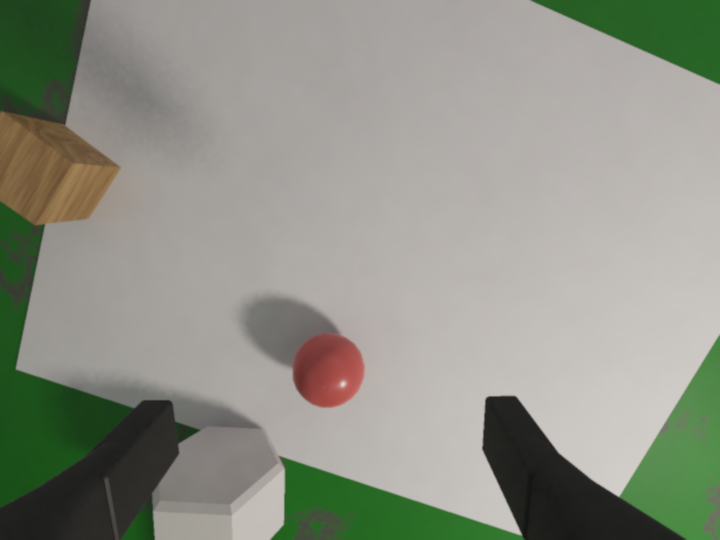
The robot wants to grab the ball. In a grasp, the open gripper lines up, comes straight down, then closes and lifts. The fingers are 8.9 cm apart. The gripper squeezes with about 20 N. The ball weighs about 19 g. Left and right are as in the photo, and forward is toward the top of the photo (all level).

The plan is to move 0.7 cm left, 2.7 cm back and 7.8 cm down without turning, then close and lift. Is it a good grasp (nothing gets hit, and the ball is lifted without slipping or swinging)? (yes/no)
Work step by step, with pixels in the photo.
Open fingertips: [242, 379] and [417, 377]
Their height above the table: 3.3 cm
Way in: clear.
The fingers overlap it by 0.6 cm from their tips.
They meet a corner or a slope.
That's too steep for friction to hold.
Answer: no
